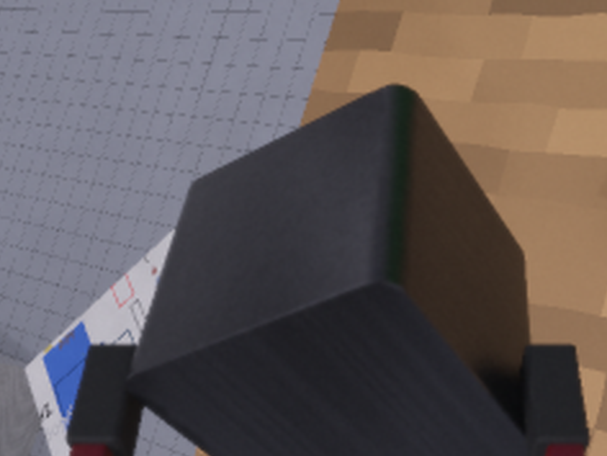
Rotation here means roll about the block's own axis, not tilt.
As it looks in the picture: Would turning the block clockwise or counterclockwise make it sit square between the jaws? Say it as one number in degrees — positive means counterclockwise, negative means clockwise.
-31

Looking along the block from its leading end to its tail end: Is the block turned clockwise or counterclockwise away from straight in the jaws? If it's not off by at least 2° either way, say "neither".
Clockwise

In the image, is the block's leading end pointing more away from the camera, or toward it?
Away

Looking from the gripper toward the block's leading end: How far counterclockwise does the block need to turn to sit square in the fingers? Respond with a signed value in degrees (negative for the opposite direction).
-31
